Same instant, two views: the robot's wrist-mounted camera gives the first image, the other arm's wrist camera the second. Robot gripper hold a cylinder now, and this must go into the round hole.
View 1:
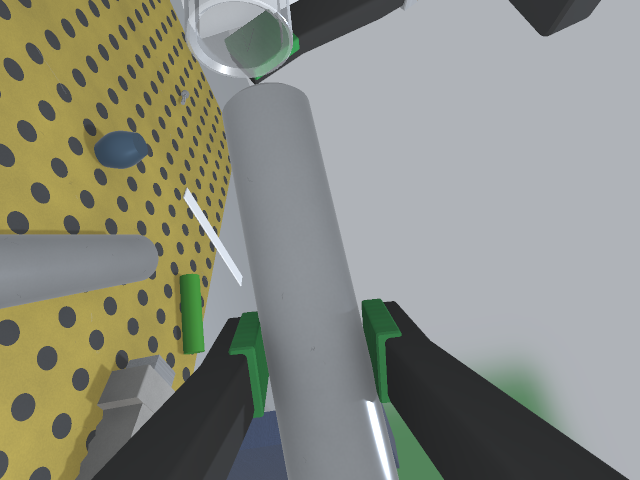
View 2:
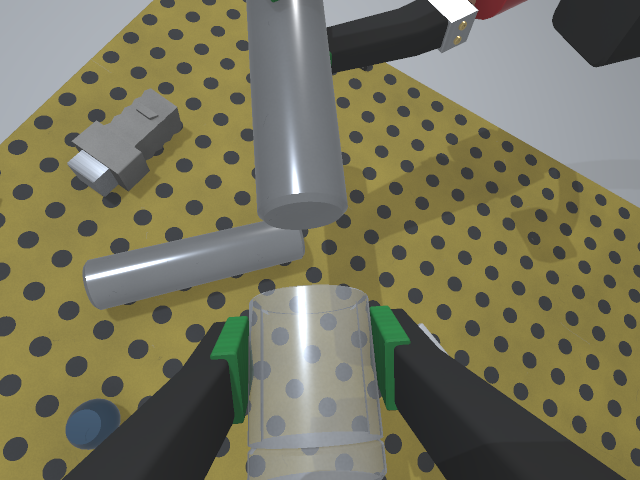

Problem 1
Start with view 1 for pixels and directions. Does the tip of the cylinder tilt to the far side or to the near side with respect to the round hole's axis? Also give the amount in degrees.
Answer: 1.2° to the near side

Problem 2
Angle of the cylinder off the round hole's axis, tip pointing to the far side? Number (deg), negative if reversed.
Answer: -1.2

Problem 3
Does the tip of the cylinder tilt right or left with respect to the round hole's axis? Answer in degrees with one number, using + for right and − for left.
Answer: -6.6

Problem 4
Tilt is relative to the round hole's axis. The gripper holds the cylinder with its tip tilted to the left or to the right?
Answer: The tip is tilted to the left.

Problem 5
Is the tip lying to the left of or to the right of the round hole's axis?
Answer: Right

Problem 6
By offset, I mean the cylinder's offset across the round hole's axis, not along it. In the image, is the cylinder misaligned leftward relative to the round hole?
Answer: No

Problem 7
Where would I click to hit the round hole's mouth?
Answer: (240, 43)

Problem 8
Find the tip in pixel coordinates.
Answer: (265, 107)

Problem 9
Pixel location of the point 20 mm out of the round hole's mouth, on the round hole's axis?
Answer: (243, 92)

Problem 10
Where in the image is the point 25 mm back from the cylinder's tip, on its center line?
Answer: (279, 175)

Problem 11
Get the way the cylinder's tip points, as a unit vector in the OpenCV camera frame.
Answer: [-0.21, -0.95, 0.21]

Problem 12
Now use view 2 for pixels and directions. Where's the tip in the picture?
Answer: (303, 217)

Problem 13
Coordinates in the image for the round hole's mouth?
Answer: (309, 301)

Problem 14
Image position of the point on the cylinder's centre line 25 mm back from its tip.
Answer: (297, 148)

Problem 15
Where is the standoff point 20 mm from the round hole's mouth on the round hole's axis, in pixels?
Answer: (306, 242)

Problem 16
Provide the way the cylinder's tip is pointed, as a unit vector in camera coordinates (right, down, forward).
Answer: [0.09, 0.96, -0.27]

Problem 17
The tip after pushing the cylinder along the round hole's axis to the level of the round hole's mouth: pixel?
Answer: (307, 295)

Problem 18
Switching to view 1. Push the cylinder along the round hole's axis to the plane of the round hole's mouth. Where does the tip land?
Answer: (260, 42)

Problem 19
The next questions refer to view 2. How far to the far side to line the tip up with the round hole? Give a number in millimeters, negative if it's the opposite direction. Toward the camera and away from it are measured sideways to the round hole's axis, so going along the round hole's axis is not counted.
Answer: 7

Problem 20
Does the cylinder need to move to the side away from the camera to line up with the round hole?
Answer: Yes
